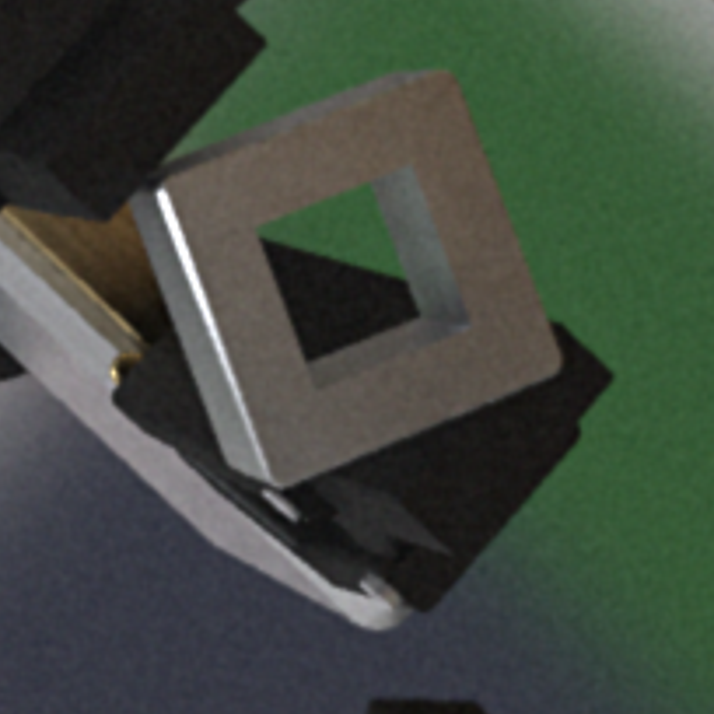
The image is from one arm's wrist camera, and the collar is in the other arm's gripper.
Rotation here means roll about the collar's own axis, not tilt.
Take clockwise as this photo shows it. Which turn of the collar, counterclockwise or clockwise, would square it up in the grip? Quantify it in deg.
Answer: counterclockwise, 26.0 degrees

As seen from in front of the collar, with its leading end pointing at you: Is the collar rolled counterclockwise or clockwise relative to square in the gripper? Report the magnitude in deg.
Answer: clockwise, 26.0 degrees
